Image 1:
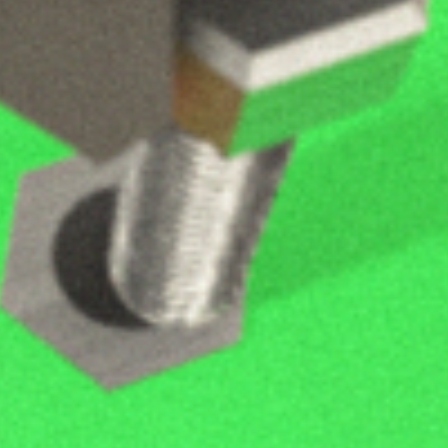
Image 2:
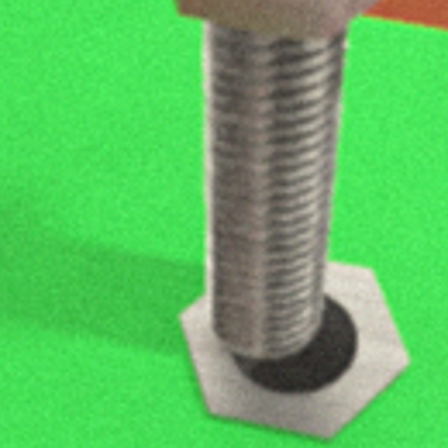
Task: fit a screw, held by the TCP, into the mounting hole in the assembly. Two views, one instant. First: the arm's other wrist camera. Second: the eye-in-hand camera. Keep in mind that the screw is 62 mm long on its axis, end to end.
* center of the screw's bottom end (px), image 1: (177, 263)
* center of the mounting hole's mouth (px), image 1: (128, 256)
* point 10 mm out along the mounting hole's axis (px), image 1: (137, 215)
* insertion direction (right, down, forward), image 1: [-0.12, 0.42, 0.90]
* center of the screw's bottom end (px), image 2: (264, 313)
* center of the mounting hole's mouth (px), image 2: (293, 339)
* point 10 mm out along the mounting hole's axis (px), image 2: (296, 284)
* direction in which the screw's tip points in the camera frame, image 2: [-0.01, 0.74, 0.68]
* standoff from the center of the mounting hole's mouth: 0.3 mm
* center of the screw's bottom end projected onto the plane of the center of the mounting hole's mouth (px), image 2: (264, 315)
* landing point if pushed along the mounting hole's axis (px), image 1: (176, 264)

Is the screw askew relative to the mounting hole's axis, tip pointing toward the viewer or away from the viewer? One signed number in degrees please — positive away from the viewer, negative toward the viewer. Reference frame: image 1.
1

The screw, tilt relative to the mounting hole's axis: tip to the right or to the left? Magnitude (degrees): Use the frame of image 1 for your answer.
right, 1°
